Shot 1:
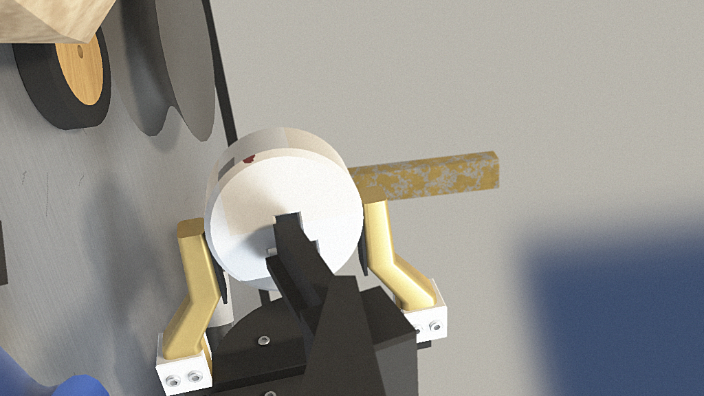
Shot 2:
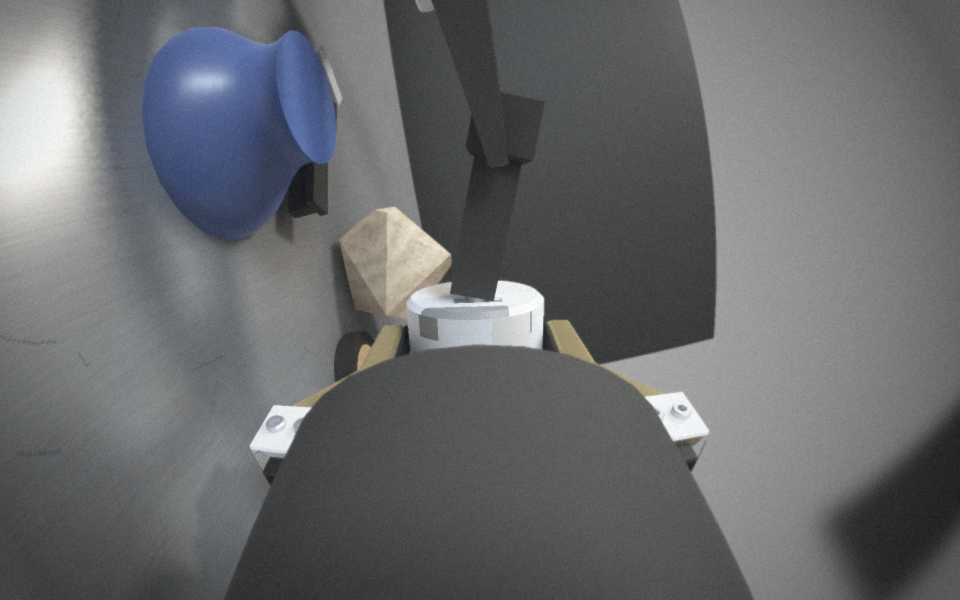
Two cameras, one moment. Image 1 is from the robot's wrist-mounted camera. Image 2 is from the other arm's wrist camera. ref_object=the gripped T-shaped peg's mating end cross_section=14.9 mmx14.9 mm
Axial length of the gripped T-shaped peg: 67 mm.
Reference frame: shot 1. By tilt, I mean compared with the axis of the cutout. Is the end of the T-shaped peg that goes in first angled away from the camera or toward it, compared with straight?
toward
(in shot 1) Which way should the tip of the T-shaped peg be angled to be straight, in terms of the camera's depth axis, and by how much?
Away from the camera, 4°
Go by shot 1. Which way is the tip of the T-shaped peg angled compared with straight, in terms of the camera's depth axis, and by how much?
Toward the camera, 4°
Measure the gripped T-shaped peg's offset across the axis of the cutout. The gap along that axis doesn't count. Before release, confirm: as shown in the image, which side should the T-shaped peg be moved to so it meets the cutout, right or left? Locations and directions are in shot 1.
Right
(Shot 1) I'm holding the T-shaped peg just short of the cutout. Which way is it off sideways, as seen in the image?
Left.
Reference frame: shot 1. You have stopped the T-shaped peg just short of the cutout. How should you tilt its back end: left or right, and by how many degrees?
Left, 12°
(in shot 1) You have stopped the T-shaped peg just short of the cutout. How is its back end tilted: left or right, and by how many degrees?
Right, 12°
